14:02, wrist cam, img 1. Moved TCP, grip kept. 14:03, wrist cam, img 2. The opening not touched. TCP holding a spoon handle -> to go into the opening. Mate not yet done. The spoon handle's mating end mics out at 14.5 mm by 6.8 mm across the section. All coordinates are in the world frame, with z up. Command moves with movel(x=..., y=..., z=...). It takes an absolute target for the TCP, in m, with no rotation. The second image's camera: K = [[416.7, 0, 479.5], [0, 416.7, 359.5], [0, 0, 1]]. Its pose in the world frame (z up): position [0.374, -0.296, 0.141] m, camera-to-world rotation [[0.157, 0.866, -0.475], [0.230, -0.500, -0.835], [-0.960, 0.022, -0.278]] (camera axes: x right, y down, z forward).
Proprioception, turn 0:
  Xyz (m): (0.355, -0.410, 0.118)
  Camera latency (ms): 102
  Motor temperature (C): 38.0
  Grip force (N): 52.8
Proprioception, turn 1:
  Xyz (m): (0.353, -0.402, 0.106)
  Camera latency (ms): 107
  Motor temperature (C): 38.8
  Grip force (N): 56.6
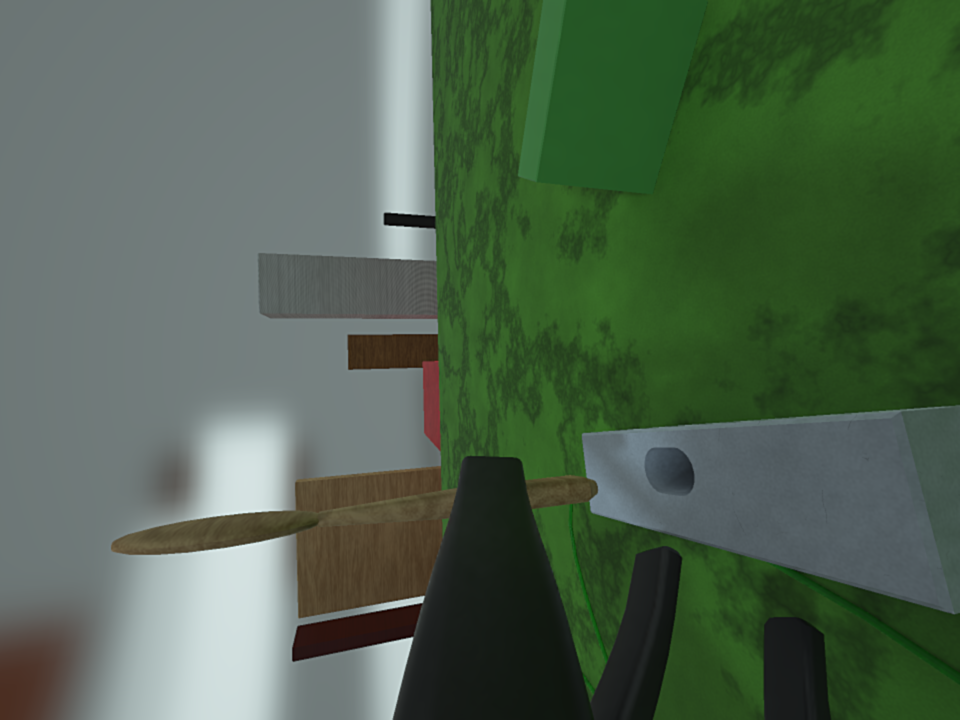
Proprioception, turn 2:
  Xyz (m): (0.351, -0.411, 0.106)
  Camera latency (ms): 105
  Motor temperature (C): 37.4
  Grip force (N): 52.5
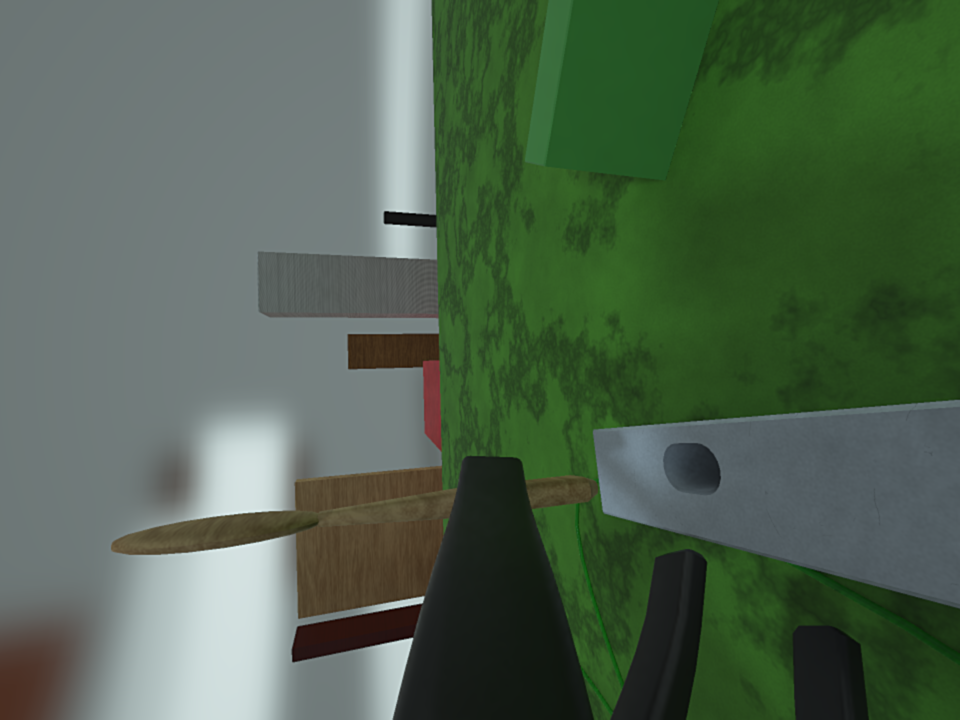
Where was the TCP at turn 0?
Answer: (0.355, -0.410, 0.118)
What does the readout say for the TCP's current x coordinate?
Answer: 0.351 m
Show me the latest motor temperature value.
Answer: 37.4 C
